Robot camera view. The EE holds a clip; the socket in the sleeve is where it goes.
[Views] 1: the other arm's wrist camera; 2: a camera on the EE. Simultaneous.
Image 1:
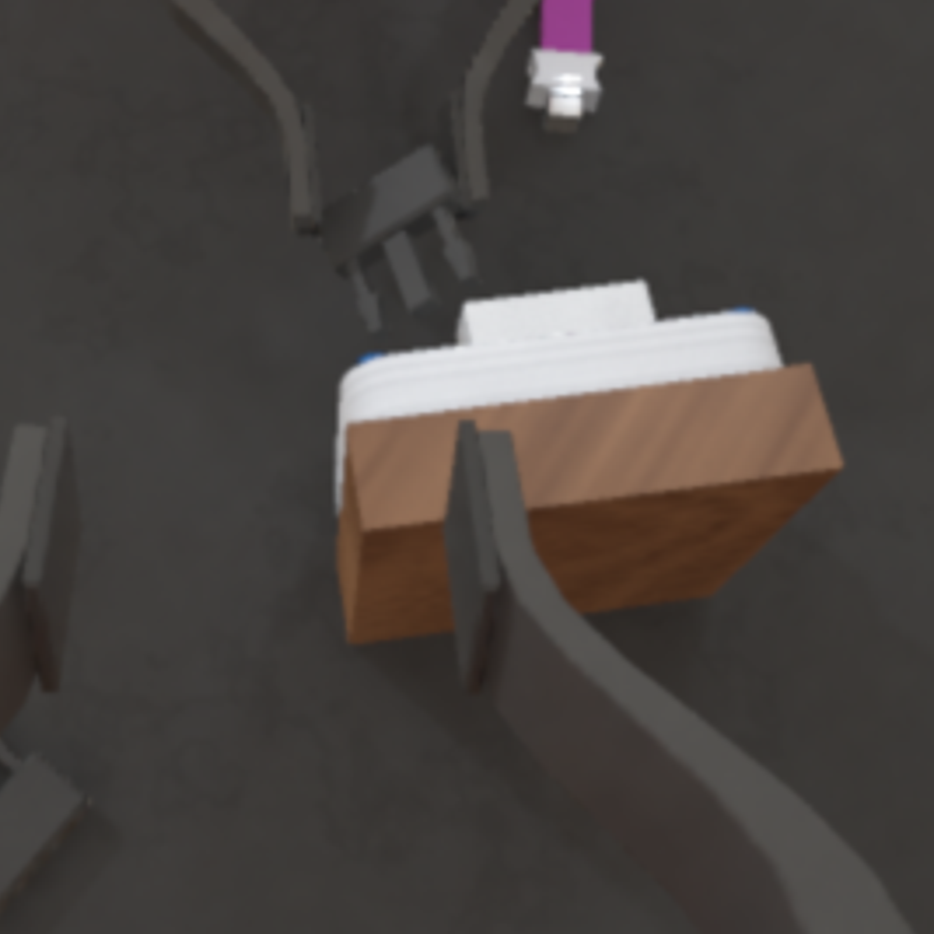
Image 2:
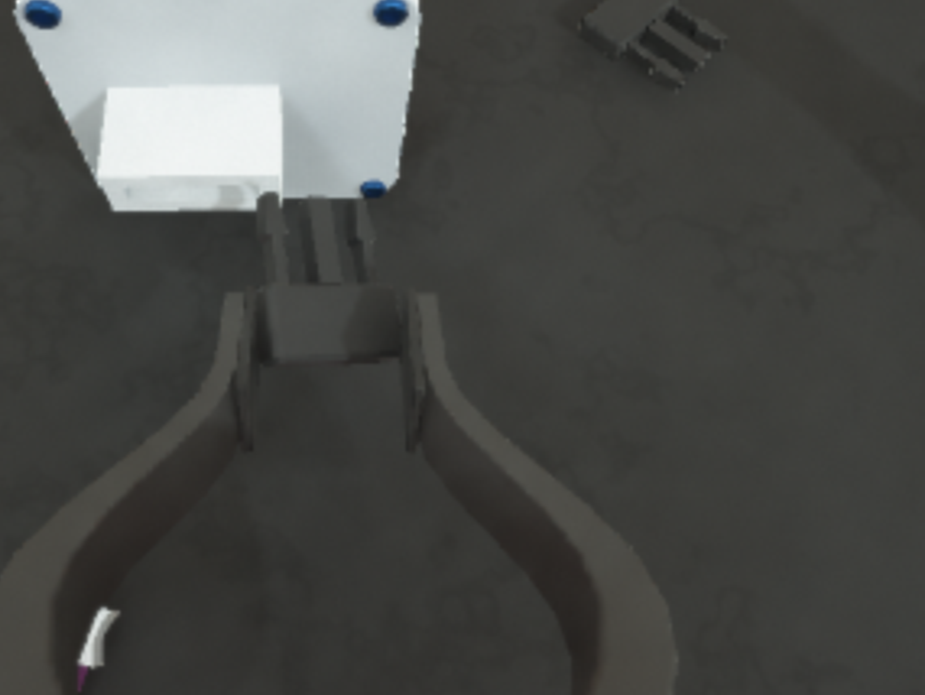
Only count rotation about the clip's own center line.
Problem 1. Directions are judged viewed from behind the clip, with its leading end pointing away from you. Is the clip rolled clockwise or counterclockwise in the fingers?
clockwise

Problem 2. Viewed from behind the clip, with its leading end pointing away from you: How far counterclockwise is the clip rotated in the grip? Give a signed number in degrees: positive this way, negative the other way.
-32

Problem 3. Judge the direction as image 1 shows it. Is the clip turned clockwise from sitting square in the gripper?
no
